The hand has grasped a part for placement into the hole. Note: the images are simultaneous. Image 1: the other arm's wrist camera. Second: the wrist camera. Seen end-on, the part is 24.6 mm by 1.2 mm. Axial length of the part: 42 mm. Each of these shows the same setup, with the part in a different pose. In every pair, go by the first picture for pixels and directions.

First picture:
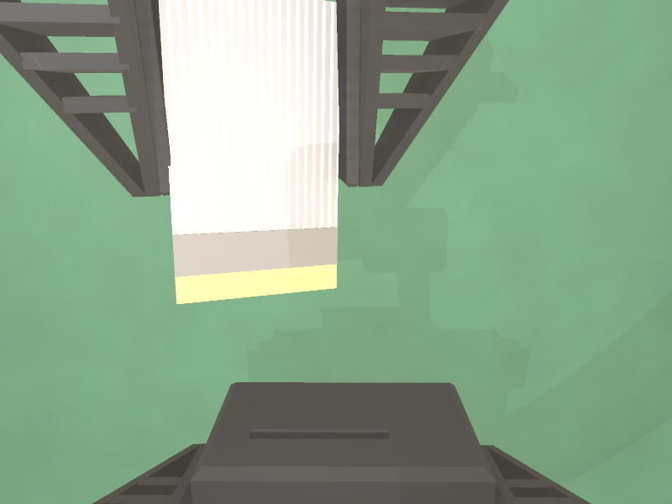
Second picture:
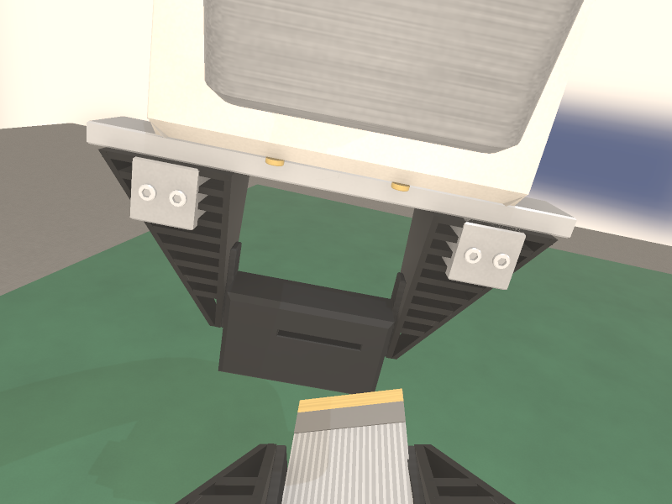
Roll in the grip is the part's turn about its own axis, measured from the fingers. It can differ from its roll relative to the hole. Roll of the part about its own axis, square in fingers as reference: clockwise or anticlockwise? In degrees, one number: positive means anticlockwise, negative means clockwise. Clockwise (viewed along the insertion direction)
11
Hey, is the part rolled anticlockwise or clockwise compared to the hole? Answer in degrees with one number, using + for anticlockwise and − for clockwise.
22
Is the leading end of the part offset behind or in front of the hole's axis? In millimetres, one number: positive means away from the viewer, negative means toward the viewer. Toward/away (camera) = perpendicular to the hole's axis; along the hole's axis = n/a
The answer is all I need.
-5
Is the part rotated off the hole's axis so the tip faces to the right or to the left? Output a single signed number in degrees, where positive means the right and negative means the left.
-2
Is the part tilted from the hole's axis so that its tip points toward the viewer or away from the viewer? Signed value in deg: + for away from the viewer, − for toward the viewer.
-3

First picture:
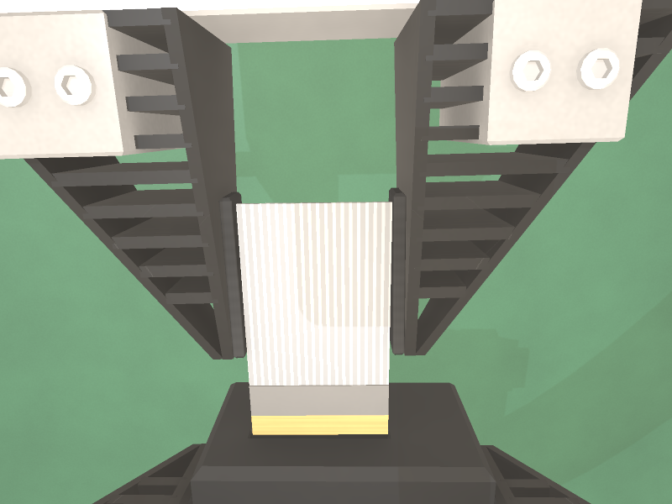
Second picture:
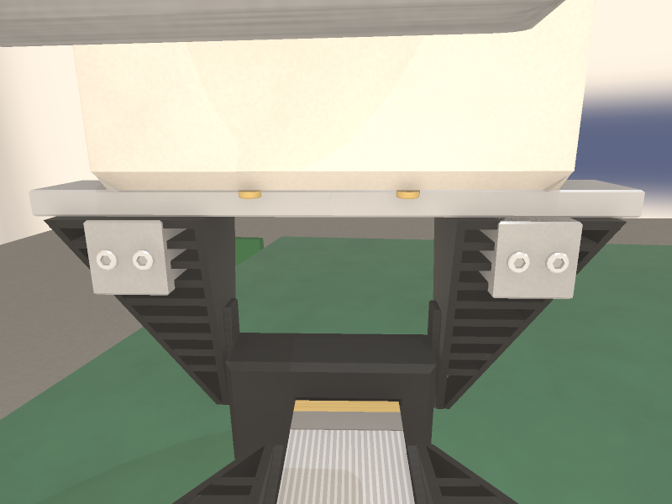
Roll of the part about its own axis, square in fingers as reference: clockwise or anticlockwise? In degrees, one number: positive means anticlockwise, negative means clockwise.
0
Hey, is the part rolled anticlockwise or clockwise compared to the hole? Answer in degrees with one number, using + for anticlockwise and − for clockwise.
0
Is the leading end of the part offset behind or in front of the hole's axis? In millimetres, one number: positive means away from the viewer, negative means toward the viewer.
0
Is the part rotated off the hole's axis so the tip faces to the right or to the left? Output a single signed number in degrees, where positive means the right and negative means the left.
1
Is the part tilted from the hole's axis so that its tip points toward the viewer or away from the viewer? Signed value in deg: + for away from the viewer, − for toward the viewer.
0

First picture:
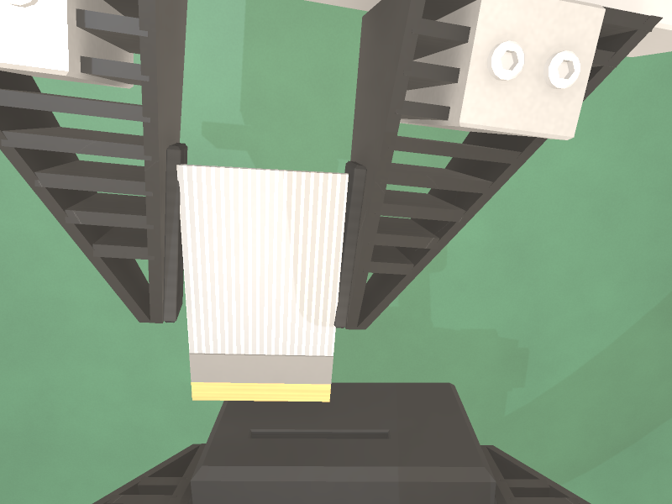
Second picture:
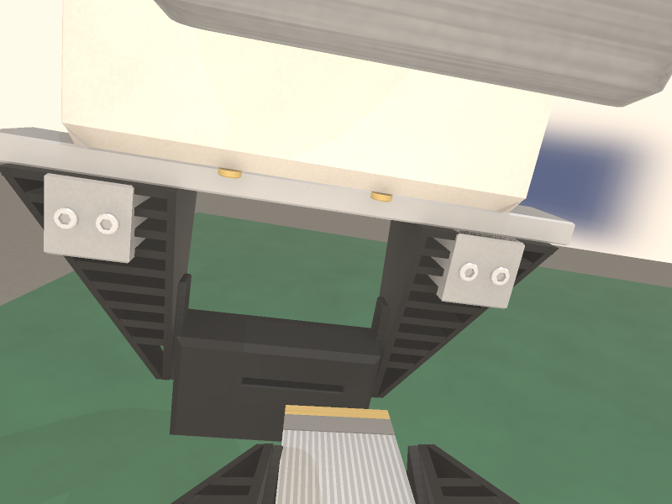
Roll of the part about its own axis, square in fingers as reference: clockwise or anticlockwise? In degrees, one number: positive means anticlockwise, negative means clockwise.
-5
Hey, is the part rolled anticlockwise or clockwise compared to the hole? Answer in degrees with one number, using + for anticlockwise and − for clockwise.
4
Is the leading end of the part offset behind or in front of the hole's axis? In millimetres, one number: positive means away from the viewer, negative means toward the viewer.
2
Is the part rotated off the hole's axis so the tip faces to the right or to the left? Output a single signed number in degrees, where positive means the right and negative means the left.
-3
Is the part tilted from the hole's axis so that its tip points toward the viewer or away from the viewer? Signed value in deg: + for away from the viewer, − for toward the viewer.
8

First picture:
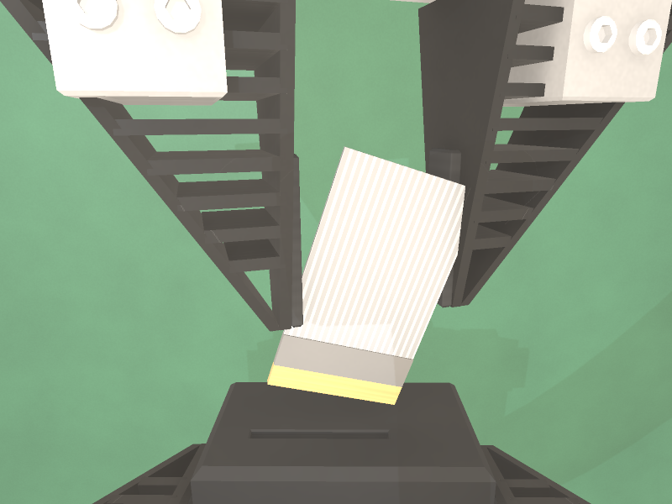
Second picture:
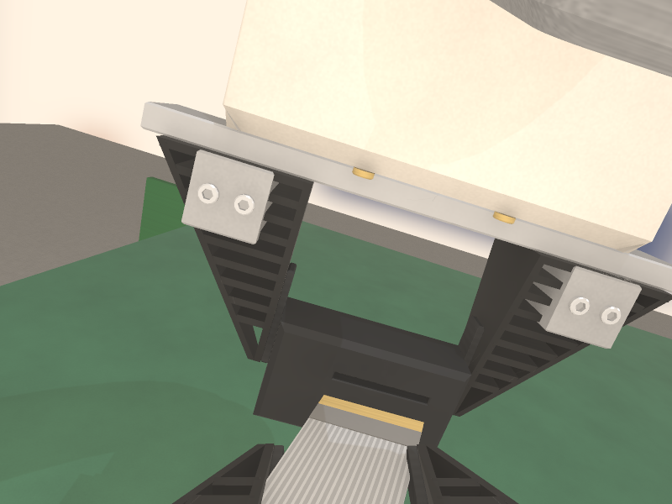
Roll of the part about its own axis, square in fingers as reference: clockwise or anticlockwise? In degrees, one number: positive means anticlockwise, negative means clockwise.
-6
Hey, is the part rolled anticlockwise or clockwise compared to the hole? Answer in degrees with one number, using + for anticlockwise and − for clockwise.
12
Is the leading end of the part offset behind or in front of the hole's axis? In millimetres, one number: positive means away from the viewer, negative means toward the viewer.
1
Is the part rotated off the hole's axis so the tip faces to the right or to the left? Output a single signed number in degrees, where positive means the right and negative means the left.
-18
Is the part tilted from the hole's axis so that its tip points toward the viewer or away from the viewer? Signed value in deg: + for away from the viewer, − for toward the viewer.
2

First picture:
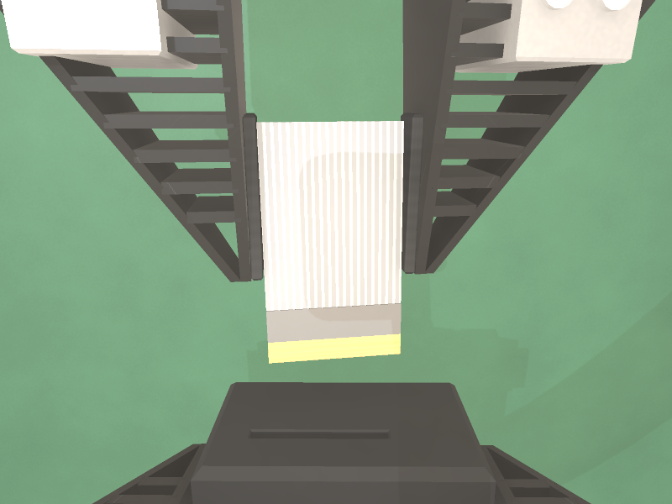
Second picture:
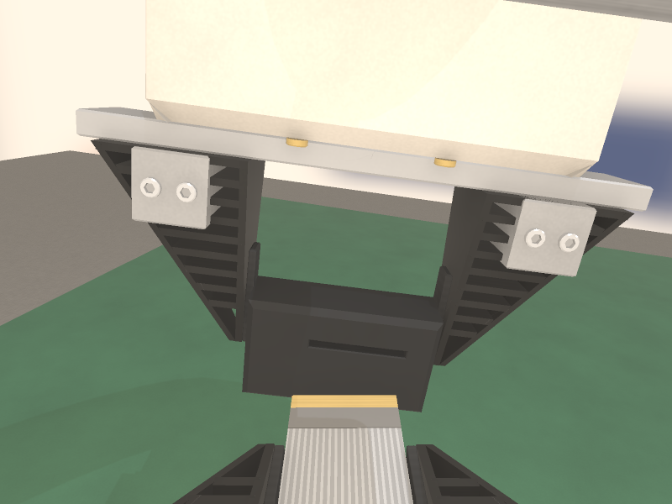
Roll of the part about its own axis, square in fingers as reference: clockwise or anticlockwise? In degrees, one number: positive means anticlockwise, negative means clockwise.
0
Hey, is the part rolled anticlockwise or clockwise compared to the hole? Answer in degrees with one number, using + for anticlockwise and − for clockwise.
8
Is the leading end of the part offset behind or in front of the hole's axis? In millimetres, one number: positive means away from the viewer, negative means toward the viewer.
5
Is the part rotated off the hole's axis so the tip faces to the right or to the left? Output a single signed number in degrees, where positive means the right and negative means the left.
1
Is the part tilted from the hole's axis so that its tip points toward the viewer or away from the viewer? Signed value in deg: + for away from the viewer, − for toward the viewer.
-3

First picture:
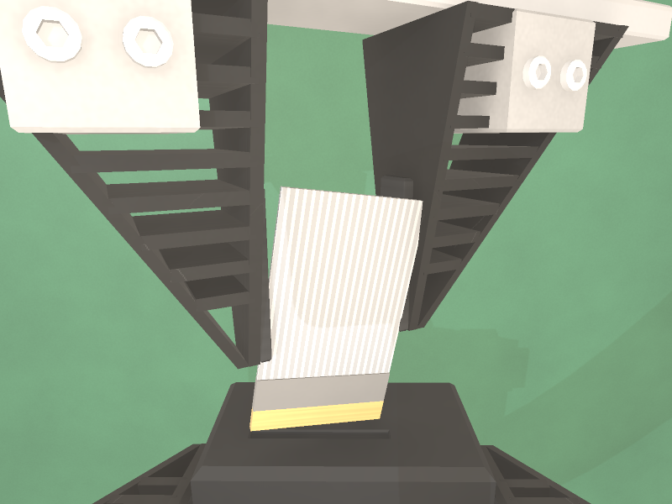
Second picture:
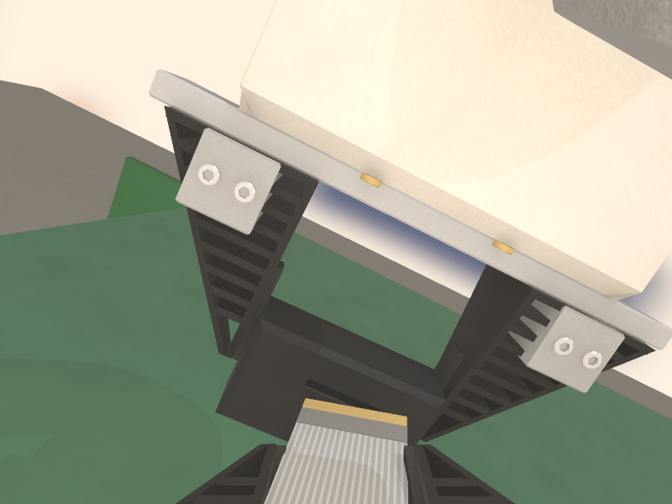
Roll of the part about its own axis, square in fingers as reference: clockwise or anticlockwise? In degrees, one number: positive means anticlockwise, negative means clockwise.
-7
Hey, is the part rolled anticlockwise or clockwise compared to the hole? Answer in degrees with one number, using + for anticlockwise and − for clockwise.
20
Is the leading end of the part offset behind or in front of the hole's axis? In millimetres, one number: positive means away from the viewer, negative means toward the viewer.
0
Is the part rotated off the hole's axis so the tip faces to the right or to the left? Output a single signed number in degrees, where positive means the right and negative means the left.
-9
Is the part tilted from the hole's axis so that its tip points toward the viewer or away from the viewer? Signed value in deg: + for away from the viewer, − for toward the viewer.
2
